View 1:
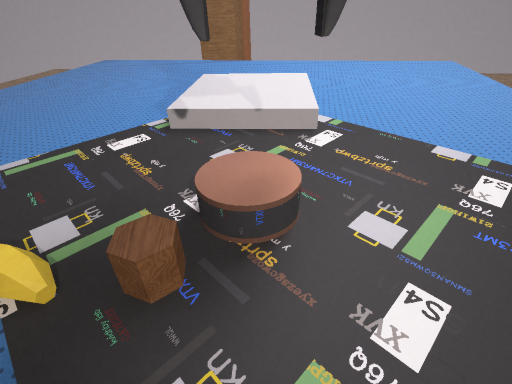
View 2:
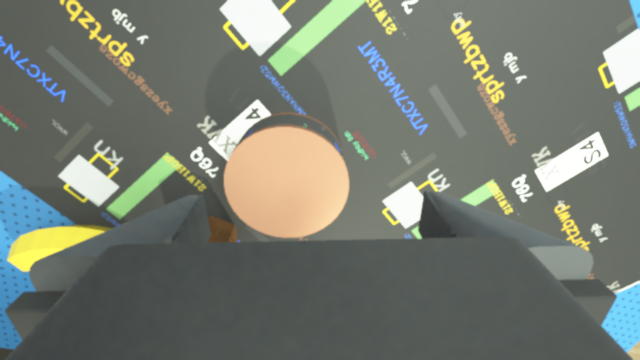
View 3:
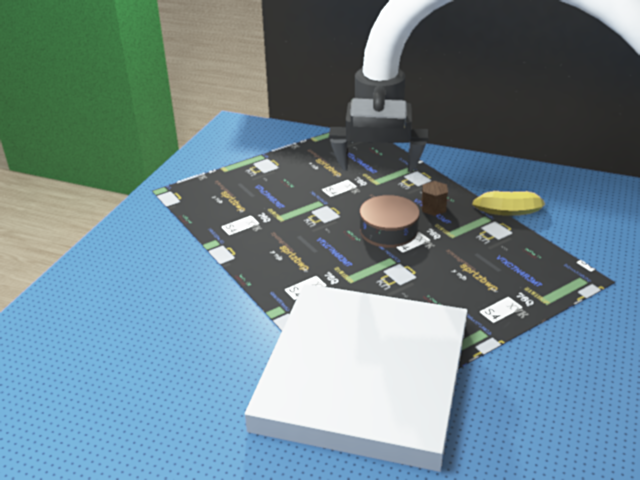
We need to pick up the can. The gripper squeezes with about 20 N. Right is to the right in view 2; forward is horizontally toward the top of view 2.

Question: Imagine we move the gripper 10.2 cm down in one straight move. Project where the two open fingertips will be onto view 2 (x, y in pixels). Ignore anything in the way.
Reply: (252, 130) and (373, 128)

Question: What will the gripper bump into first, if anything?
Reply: The can
